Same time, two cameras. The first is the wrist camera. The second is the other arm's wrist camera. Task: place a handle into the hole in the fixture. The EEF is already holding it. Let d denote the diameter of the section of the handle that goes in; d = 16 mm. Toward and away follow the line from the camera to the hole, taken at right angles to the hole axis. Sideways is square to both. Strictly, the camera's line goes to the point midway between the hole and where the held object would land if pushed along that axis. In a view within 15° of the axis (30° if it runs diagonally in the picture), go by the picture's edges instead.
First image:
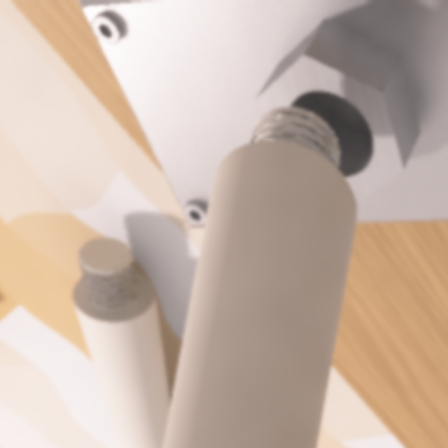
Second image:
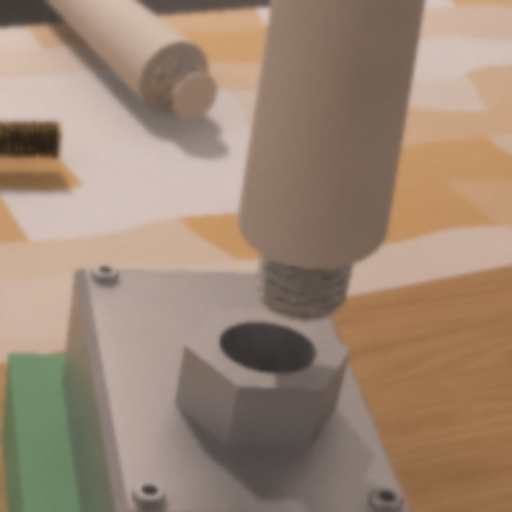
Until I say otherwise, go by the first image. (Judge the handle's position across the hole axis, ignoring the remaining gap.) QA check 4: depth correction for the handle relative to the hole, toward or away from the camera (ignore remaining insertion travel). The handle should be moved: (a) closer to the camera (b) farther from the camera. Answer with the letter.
b
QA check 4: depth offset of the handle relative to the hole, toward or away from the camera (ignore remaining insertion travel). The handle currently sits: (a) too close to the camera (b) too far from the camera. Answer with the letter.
a
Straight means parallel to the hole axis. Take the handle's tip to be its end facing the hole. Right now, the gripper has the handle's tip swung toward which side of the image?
Left
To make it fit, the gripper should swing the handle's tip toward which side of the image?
Right
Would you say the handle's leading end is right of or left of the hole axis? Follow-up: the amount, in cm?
left, 0.42 cm
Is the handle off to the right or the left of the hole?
It's off to the left.
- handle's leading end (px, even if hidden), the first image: [296, 145]
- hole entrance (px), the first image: [330, 135]
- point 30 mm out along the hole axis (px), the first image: [277, 233]
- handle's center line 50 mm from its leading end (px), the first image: [259, 353]
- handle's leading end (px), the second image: [300, 293]
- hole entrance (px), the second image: [267, 347]
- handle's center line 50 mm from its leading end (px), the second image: [340, 42]
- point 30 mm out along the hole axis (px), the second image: [299, 194]
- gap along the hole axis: 1.02 cm
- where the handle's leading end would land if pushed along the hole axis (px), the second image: [289, 342]
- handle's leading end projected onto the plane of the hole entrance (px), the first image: [314, 113]
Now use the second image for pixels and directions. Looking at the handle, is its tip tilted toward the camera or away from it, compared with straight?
away
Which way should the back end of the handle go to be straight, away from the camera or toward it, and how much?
Away from the camera, 11.7 degrees.
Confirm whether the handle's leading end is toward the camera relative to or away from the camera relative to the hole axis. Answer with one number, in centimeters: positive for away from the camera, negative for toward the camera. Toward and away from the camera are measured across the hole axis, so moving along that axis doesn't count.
0.28
